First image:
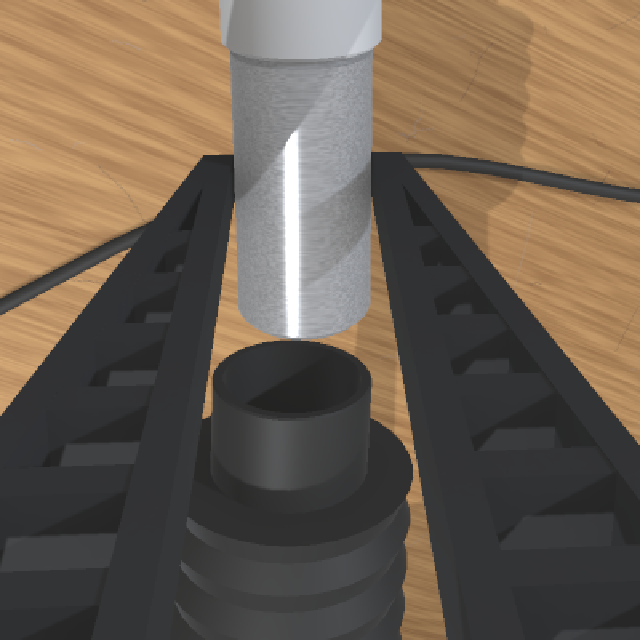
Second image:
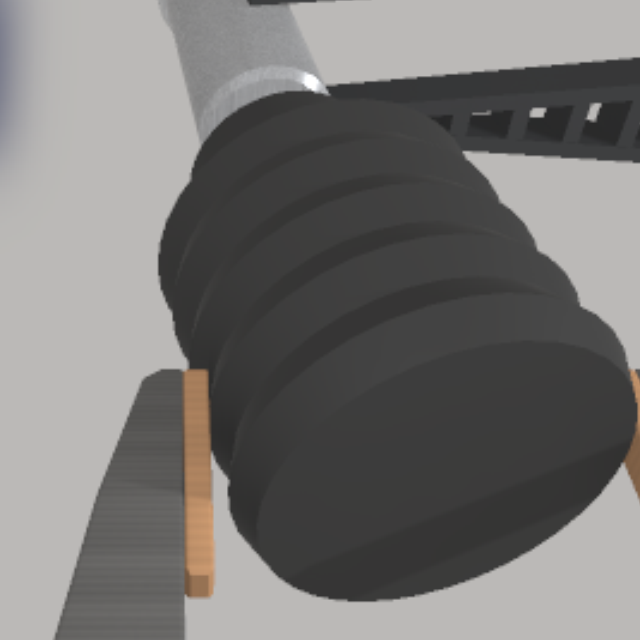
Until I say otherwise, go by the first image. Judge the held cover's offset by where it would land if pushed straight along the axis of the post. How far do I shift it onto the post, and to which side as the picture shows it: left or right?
2 mm to the right
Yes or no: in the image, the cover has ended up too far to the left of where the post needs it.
Yes
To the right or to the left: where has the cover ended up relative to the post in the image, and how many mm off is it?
To the left, 2 mm
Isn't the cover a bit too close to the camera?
No
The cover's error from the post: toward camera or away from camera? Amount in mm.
Away from camera, 1 mm.
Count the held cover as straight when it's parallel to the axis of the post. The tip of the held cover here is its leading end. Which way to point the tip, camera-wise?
Toward the camera.
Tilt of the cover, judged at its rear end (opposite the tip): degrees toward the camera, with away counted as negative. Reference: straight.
5.2°
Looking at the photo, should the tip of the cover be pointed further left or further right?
It should be pointed further left.
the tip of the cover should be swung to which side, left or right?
left
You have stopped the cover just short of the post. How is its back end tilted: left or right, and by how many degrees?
Left, 2.7°
